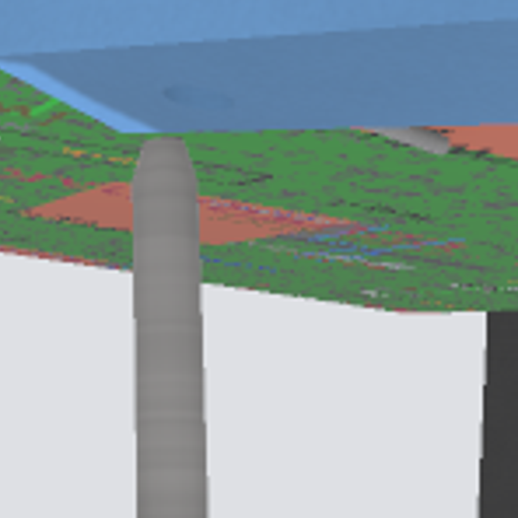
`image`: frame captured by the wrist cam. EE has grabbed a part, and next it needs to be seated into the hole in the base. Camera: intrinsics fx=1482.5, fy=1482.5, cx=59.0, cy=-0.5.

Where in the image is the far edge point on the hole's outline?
(196, 108)

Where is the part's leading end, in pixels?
(163, 143)

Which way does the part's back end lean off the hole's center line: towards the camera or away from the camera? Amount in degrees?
1 degree towards

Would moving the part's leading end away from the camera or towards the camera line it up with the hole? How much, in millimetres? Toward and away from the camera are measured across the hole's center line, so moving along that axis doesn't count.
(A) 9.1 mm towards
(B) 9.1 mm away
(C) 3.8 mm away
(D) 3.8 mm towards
C

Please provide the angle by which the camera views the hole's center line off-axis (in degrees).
73

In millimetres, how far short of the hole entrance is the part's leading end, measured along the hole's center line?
5.2 mm

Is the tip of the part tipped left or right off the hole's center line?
left

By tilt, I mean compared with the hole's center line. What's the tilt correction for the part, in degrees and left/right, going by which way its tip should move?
11° right

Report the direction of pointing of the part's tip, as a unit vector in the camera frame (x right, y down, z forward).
[0.00, -0.93, 0.37]

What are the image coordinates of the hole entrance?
(198, 98)

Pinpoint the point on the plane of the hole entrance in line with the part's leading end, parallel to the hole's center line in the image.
(174, 79)

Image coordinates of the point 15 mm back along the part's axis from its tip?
(168, 341)

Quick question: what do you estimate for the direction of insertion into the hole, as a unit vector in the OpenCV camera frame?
[0.19, -0.92, 0.33]
